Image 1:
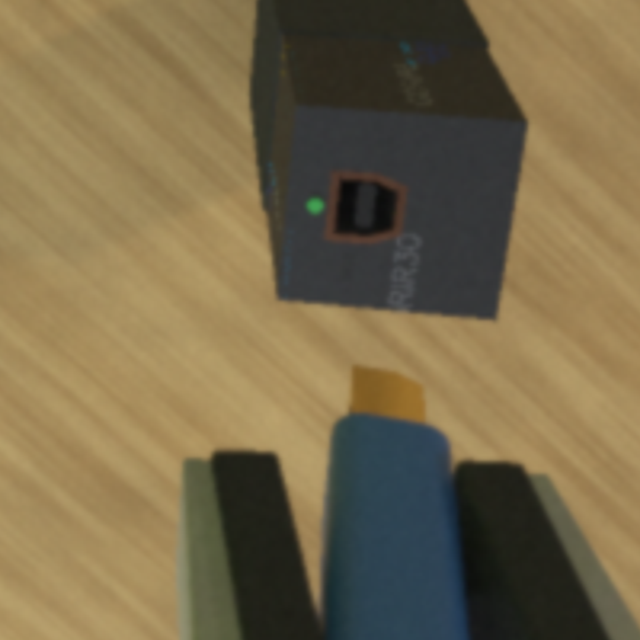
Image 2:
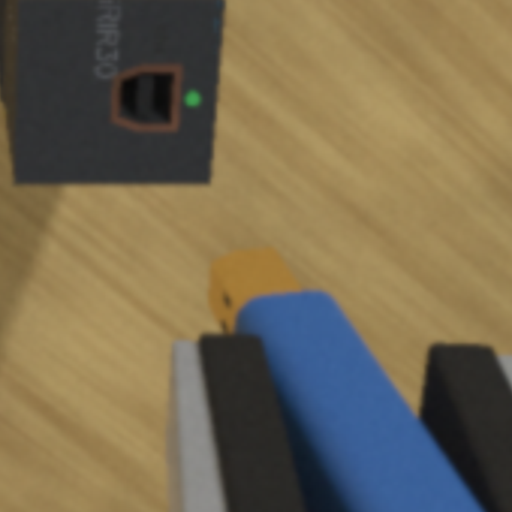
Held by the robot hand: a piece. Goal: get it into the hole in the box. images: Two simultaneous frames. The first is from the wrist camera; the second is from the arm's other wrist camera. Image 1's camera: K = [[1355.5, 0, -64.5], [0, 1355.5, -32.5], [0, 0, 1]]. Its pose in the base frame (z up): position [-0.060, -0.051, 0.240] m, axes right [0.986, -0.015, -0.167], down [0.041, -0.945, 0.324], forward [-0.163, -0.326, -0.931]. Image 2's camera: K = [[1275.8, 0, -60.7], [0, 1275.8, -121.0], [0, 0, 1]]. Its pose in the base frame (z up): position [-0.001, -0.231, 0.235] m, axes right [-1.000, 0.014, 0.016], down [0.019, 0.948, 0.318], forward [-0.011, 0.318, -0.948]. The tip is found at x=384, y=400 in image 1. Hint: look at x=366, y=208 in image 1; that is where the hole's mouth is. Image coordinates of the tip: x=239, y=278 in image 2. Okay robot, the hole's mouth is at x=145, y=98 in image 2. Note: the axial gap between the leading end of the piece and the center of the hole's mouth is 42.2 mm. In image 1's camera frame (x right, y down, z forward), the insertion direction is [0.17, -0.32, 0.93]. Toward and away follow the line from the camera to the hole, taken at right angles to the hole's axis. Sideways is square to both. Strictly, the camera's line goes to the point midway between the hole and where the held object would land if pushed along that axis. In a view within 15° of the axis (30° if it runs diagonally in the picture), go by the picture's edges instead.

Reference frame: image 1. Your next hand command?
Tilt the piece's tail end 7° to the right, pivoting on its tip. Shift the piece 3.2 mm to the right and 1.1 mm further from the camera. Then guide it straight in.
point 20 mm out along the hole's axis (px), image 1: x=387, y=289
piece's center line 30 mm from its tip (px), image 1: x=388, y=614
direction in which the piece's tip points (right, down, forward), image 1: [0.29, -0.32, 0.90]
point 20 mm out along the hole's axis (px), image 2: x=172, y=172
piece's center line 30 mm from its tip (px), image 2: x=358, y=478
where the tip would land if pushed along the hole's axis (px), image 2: x=169, y=98
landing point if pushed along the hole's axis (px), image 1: x=340, y=205
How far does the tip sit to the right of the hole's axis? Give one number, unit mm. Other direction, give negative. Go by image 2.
+3.1
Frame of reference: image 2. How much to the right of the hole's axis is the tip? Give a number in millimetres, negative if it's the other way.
+3.1
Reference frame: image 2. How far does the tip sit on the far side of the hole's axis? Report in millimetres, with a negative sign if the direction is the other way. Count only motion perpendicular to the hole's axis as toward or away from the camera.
+1.3
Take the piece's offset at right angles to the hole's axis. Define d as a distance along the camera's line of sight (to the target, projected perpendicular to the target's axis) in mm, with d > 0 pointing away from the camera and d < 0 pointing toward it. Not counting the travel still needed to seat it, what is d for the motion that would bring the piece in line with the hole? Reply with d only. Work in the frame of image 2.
-1.3
